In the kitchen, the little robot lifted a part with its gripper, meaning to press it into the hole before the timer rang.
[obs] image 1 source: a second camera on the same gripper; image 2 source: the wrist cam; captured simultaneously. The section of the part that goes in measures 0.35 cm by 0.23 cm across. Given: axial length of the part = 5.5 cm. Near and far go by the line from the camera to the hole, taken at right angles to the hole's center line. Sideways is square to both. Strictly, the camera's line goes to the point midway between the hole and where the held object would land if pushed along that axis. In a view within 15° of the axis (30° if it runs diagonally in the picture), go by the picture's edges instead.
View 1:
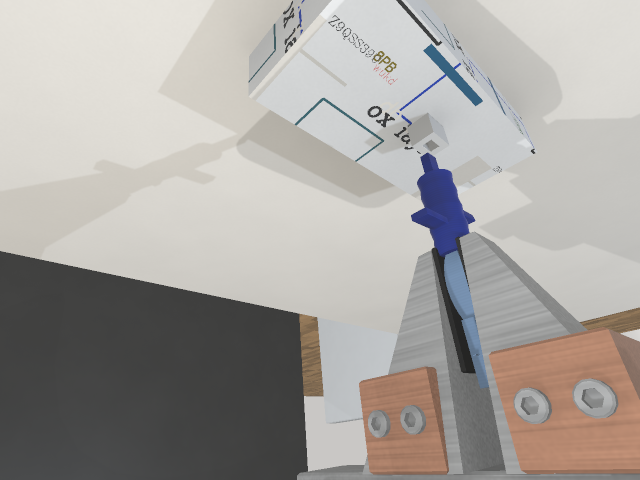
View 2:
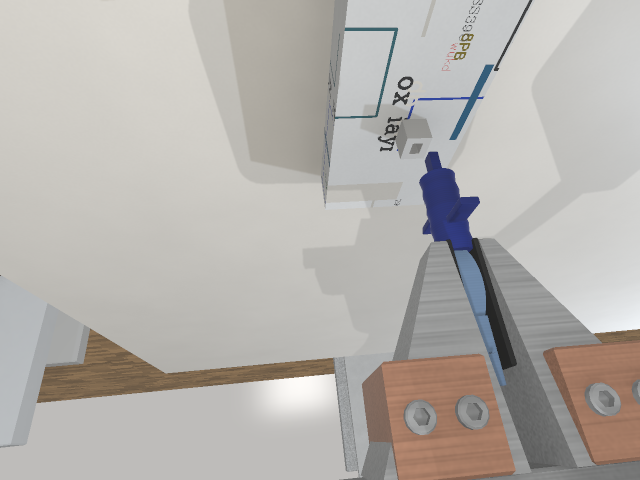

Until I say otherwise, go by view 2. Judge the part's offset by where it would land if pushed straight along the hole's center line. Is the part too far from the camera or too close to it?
Too close to the camera, by 4.6 mm.

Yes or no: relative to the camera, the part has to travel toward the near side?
No

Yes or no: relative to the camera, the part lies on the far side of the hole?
No

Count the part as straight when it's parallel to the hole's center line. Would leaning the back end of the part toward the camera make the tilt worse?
No

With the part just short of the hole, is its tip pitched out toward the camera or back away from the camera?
Out toward the camera

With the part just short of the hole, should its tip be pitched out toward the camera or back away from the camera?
Back away from the camera

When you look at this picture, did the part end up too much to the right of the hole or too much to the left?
right

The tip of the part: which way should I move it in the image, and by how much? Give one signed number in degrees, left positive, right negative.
2°

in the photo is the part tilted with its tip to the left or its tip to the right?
right
